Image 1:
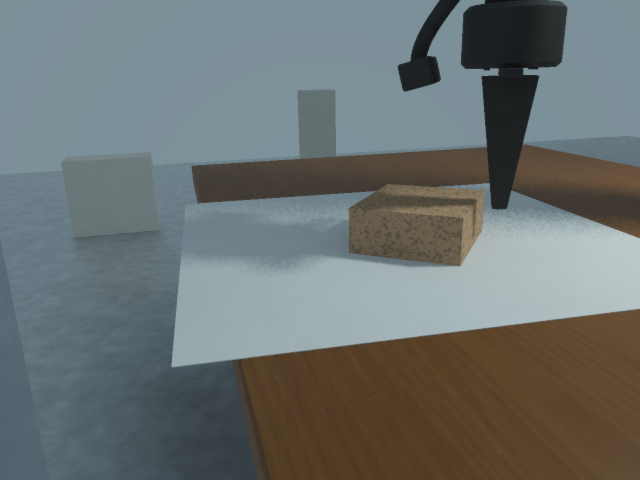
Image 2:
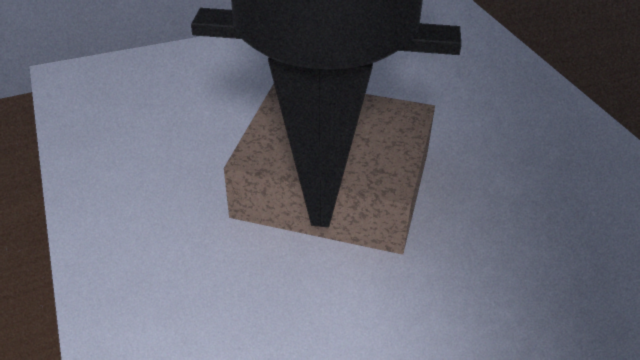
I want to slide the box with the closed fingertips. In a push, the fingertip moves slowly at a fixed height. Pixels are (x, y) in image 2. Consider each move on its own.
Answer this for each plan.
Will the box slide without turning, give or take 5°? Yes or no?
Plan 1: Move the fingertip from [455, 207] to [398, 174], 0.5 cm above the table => No
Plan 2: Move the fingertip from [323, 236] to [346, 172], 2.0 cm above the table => No
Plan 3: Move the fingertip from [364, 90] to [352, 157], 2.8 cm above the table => No
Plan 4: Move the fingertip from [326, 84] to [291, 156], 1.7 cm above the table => No
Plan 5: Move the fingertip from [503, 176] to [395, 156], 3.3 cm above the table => Yes
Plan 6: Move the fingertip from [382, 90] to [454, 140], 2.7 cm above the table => No
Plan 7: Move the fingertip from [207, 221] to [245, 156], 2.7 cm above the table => No
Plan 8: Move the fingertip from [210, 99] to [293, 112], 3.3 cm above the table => No
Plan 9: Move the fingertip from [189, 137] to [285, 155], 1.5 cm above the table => Yes
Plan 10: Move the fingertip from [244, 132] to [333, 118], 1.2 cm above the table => No
